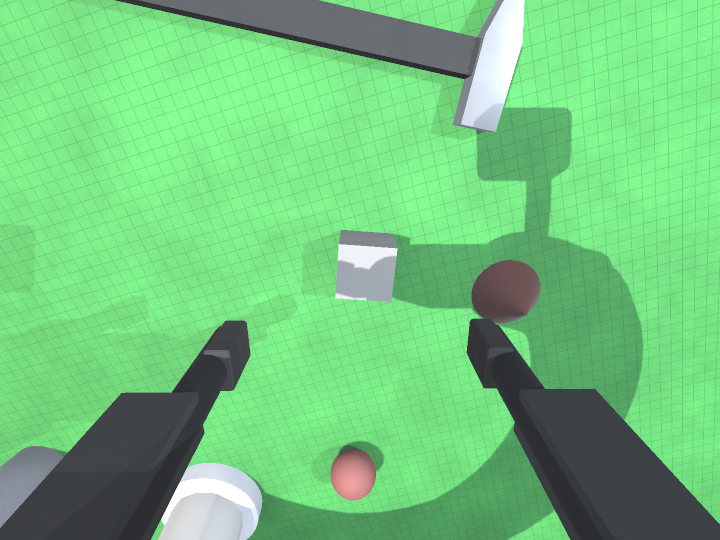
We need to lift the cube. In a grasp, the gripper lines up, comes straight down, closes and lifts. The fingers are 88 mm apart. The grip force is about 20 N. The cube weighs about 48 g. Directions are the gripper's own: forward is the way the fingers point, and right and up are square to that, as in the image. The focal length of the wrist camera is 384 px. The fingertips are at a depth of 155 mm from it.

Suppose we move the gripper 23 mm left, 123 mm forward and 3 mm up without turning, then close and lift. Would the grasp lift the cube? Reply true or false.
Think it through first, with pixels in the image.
Open fingertips: (262, 245) and (387, 244)
Their height above the table: 14 mm
Way in: a finger hits the cube at (392, 266).
Answer: false

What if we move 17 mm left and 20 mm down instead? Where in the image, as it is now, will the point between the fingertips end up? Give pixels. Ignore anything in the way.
(317, 380)

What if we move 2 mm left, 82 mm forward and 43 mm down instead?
(356, 331)
